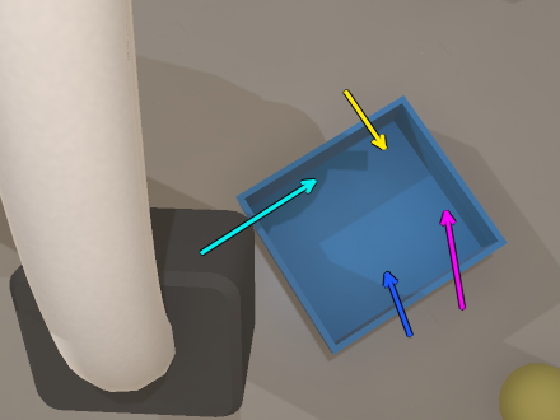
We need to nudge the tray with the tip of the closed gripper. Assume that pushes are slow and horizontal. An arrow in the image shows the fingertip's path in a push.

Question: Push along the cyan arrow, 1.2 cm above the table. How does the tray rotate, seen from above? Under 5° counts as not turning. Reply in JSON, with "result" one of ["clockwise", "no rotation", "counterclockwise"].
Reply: {"result": "clockwise"}
